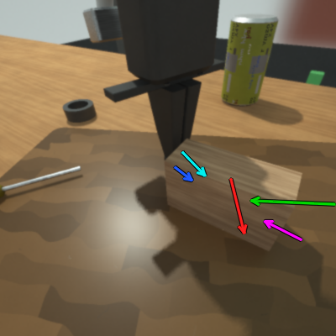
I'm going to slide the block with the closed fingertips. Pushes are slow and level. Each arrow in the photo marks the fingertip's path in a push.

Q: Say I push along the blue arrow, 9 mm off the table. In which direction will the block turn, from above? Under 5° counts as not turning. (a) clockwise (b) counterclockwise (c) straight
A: c
